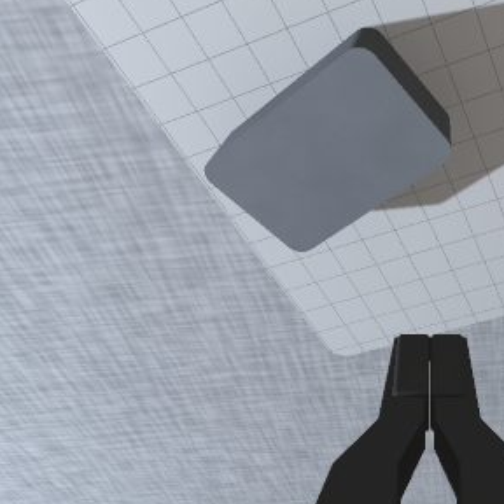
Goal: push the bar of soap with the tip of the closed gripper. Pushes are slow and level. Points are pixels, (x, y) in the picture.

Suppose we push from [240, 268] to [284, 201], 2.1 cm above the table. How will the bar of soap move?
It slides along with almost no turn.
